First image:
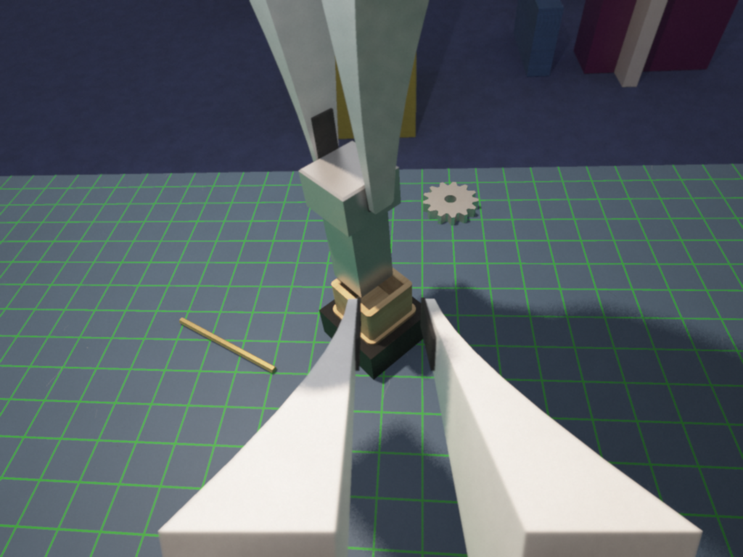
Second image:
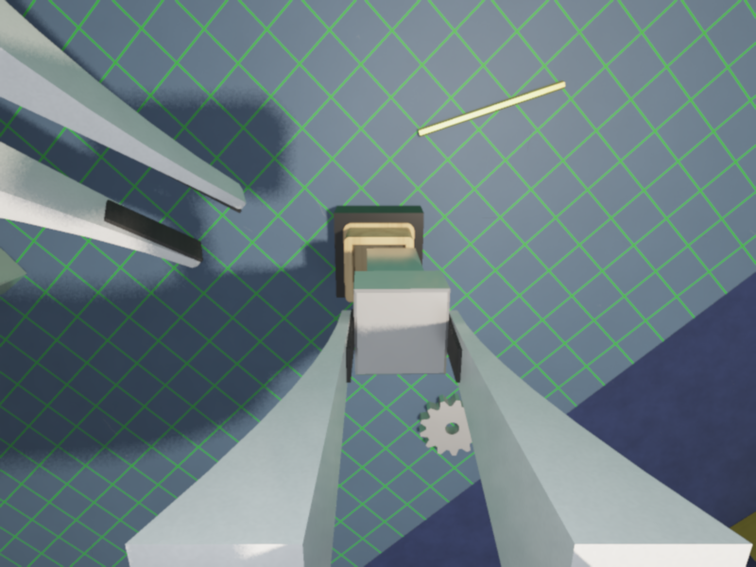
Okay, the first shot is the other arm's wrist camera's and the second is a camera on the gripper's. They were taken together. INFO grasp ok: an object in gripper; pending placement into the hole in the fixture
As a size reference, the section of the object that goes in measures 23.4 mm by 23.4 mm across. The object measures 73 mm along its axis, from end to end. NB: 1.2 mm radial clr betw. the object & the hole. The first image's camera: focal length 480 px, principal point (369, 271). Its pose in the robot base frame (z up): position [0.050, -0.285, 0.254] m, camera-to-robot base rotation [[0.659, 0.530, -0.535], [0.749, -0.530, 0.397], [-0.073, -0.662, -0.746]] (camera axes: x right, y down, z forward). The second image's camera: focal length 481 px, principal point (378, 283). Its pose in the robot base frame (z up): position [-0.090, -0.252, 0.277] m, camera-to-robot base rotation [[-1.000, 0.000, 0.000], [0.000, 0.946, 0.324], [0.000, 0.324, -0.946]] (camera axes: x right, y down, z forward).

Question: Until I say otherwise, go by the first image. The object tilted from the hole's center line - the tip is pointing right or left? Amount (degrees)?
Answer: right, 1°
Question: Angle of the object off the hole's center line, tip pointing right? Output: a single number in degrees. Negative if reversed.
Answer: 1
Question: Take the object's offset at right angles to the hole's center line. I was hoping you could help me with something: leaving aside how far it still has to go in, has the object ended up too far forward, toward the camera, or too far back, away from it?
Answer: back
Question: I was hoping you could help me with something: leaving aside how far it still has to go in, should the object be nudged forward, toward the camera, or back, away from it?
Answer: forward
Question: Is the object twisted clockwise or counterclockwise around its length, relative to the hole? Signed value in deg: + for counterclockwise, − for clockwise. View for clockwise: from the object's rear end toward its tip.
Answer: 0
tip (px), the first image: (363, 275)
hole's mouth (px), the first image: (371, 283)
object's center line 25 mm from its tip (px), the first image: (359, 243)
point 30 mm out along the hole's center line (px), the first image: (367, 246)
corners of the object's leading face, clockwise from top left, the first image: (334, 275), (365, 254), (393, 274), (361, 297)
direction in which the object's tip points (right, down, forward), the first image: [0.09, 0.68, 0.73]
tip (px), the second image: (390, 271)
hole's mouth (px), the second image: (378, 270)
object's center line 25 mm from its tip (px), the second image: (393, 288)
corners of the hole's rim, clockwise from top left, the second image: (352, 245), (405, 245), (404, 294), (353, 294)
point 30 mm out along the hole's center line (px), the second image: (379, 290)
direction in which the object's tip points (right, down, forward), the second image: [-0.03, -0.32, 0.95]
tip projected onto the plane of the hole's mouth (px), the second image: (390, 269)
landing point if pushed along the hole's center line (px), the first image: (364, 278)
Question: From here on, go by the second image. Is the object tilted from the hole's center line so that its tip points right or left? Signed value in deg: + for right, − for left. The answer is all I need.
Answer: -1
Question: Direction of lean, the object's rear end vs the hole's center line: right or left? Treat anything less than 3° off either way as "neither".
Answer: neither
